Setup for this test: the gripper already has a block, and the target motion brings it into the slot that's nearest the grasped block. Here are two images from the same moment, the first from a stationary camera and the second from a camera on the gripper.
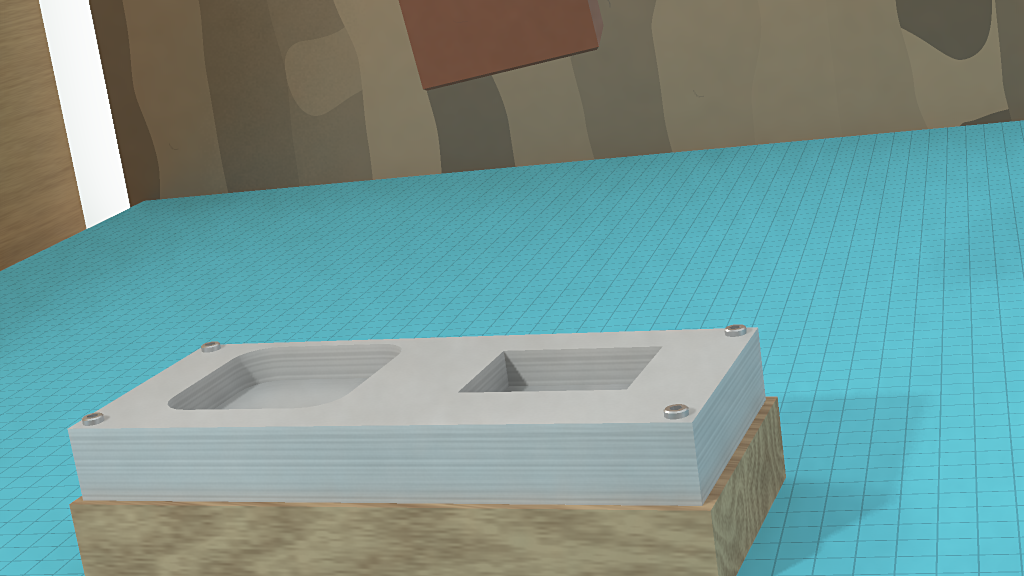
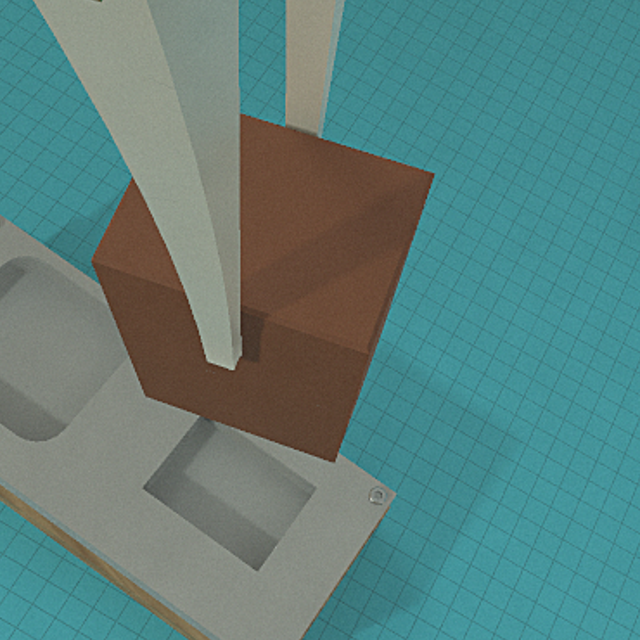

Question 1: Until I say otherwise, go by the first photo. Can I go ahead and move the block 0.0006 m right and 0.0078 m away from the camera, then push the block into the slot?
Not yet. That move goes the wrong way. Tilt the block's rear end 6° right and 2° away from the camera, pivoting on its lower end. Roll it 15° clockwise, as seen from its rear end. Shift the block 0.0006 m right and 0.0078 m towards the camera. Then slide it straight in.
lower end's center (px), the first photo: x=516, y=59
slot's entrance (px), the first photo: x=561, y=369
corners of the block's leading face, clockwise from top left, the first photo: x=443, y=67, x=601, y=29, x=596, y=49, x=426, y=90
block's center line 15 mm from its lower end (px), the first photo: x=503, y=6
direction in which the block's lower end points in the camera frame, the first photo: [0.25, 0.93, 0.28]
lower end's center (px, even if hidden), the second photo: x=265, y=365
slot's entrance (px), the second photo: x=230, y=488
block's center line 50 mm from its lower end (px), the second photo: x=266, y=255
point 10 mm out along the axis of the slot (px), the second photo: x=233, y=480
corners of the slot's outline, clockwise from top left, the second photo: x=205, y=408, x=317, y=487, x=257, y=572, x=141, y=488
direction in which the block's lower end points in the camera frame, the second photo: [0.00, 0.28, 0.96]
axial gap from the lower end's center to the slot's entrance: 0.0892 m
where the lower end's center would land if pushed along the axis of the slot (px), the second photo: x=234, y=467
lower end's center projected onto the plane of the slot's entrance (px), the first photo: x=558, y=361
